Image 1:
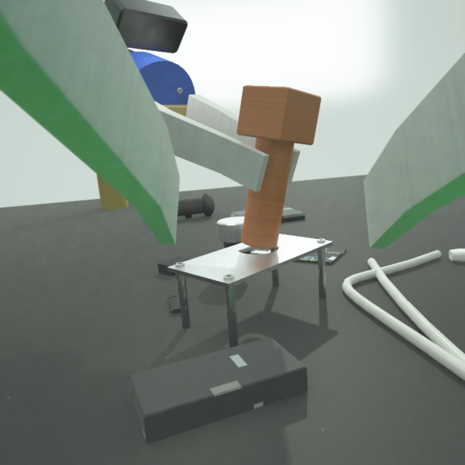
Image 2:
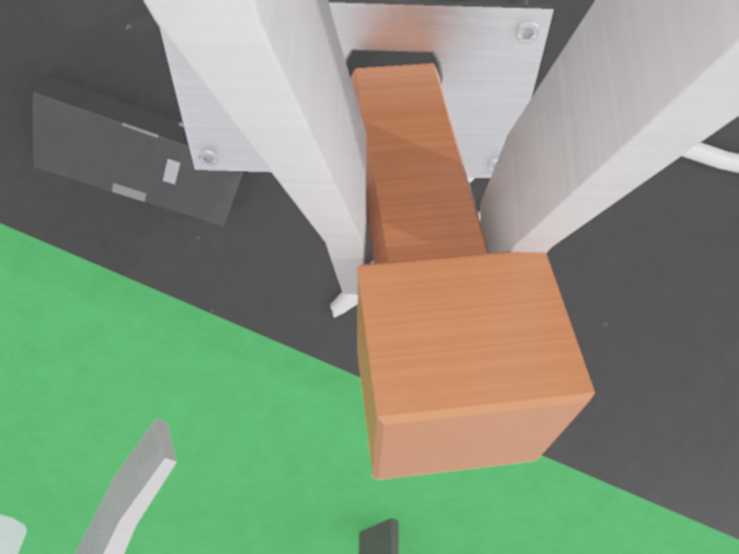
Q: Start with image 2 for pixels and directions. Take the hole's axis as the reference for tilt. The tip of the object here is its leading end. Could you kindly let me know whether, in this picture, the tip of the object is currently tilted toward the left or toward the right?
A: The tip is tilted toward the left.

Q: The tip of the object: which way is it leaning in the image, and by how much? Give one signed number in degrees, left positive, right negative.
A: 8°

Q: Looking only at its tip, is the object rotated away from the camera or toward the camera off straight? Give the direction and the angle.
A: Toward the camera, 9°

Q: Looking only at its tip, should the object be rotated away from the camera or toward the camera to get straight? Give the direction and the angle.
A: Away from the camera, 9°
